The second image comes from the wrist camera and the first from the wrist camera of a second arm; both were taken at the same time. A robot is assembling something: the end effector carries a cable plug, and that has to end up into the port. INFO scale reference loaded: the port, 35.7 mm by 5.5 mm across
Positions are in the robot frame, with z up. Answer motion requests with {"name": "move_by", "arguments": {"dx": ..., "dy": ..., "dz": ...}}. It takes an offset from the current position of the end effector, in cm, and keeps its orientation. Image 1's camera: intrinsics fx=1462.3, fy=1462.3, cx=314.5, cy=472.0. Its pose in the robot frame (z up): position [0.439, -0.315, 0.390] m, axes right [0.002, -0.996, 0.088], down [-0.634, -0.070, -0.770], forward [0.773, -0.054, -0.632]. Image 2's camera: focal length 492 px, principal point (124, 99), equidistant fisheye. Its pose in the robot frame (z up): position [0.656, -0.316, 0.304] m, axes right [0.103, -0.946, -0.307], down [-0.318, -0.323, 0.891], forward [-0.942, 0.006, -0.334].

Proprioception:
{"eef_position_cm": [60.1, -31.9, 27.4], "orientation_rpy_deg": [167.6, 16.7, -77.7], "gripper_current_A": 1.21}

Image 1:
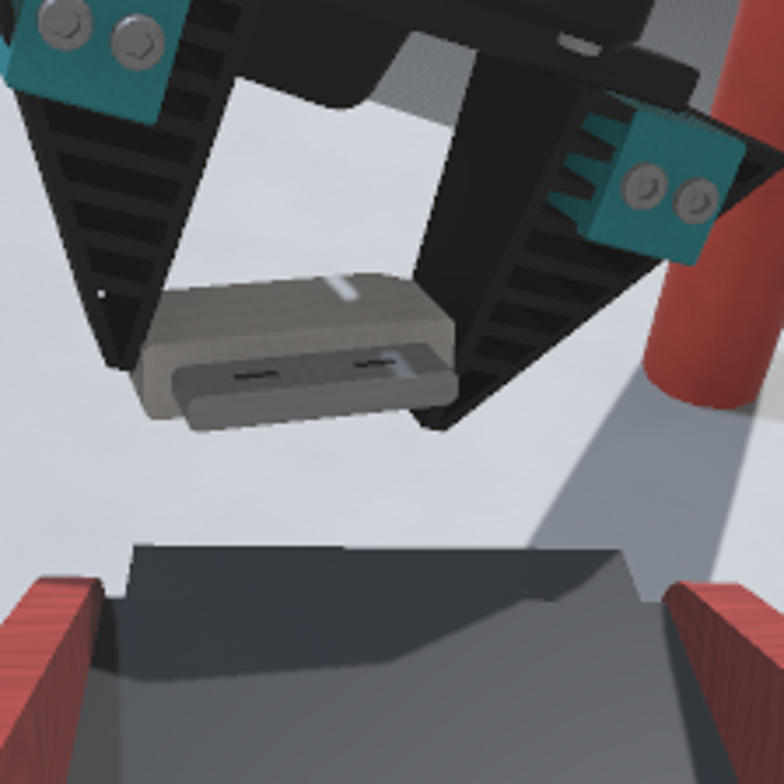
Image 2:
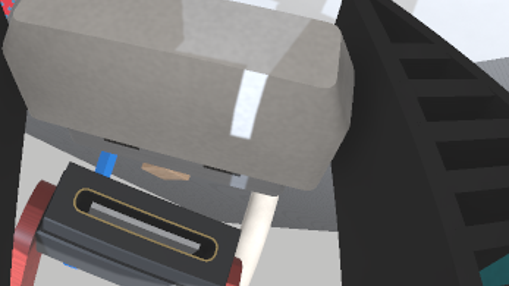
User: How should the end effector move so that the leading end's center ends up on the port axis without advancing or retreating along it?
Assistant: {"name": "move_by", "arguments": {"dx": 0.0, "dy": -0.4, "dz": -0.2}}
